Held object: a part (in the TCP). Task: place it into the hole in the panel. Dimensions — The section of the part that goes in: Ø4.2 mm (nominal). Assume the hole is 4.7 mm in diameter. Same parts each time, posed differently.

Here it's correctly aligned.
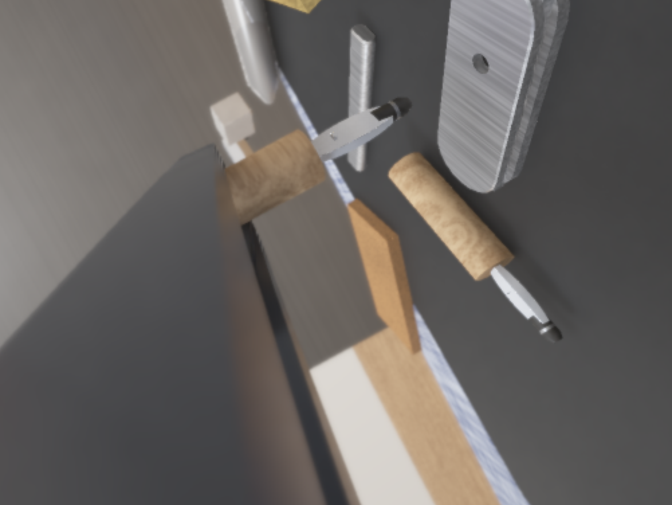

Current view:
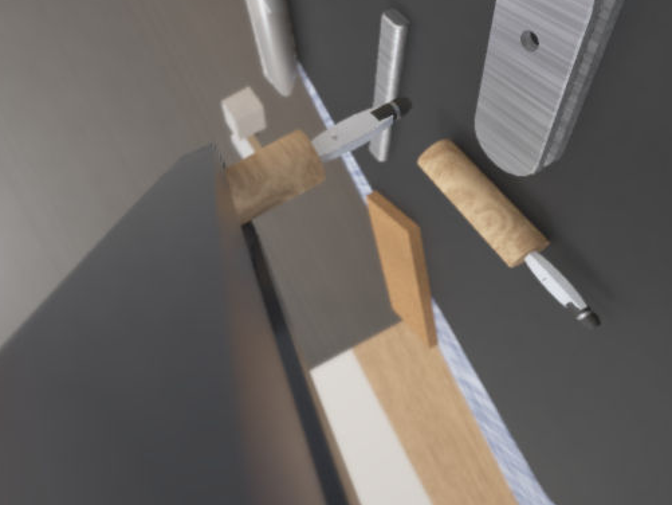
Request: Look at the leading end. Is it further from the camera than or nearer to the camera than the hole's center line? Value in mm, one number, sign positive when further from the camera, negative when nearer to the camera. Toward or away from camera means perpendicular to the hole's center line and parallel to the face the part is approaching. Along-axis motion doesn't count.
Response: 1.7

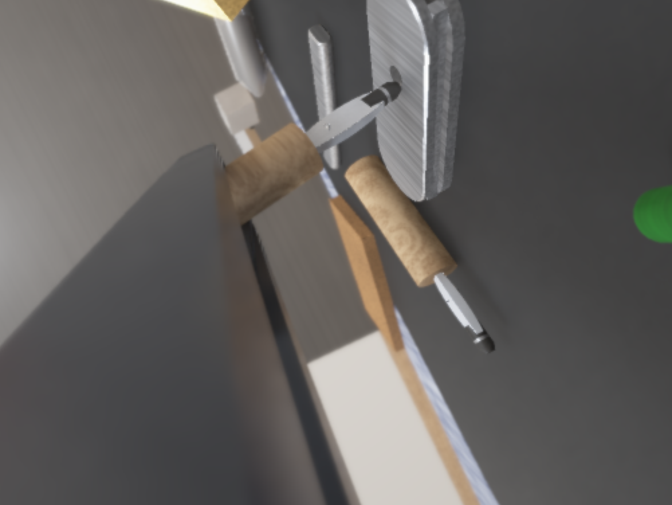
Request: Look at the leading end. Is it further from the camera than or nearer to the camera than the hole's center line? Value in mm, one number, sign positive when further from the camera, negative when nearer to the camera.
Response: 0.8

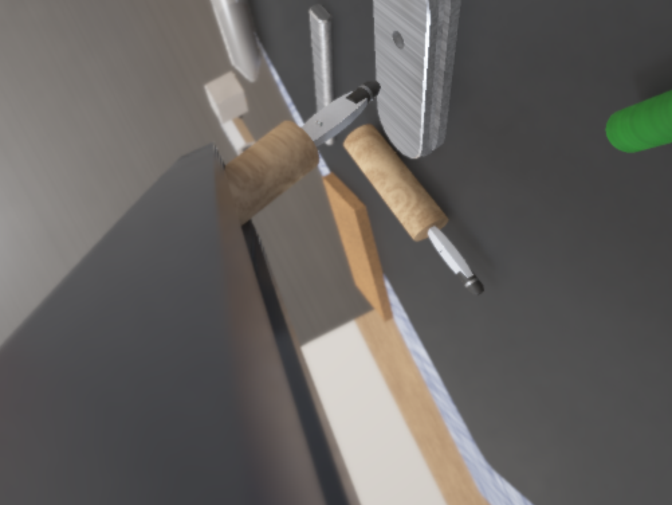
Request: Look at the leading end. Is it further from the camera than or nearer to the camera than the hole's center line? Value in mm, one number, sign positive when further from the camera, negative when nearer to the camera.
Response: -7.0

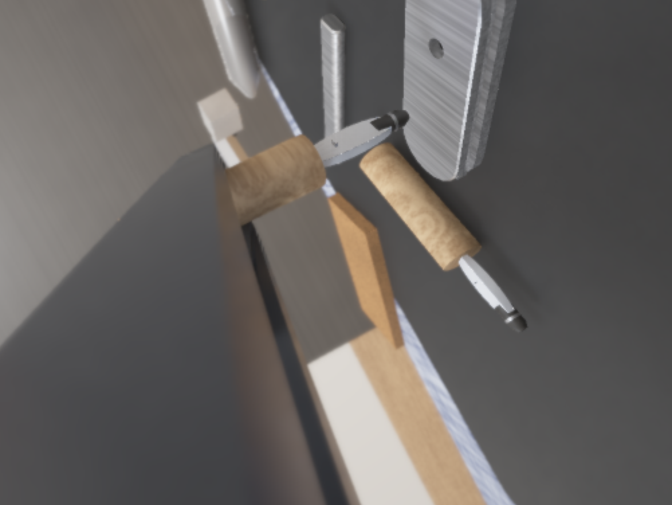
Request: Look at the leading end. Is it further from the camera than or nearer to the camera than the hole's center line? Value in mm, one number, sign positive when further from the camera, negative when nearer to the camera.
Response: 4.1

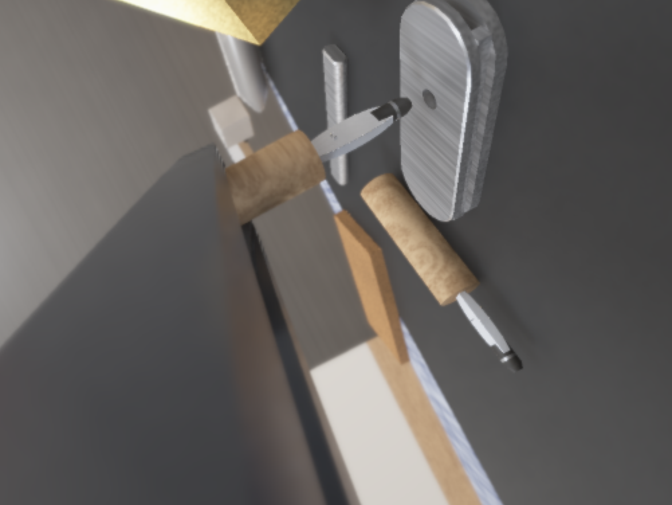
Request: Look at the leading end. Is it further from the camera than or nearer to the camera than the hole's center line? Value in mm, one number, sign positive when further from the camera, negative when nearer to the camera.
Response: 0.4

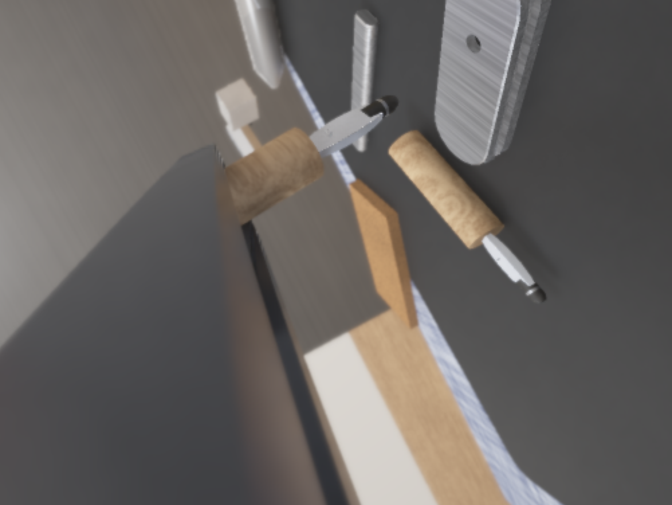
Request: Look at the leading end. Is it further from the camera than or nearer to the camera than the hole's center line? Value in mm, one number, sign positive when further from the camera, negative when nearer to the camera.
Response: -6.1

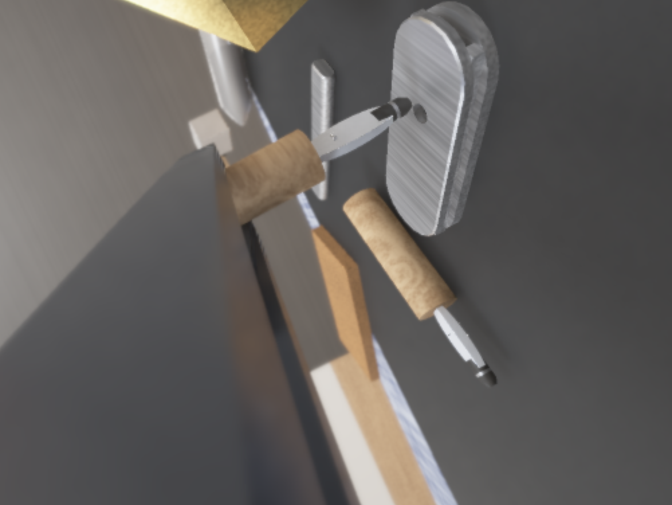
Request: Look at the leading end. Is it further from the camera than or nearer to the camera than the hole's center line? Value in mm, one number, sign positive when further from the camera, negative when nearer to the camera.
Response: -1.9
